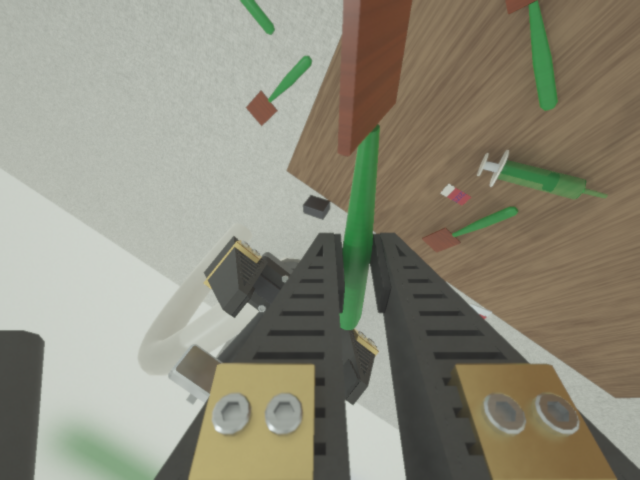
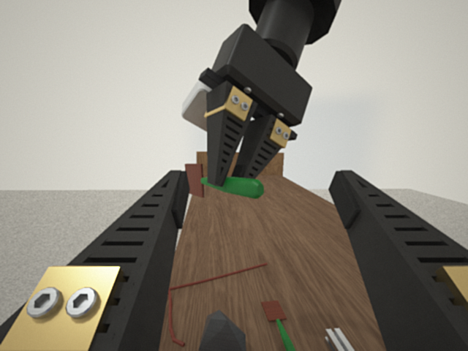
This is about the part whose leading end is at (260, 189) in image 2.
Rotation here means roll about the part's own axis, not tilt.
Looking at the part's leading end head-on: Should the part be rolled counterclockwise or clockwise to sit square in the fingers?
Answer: clockwise
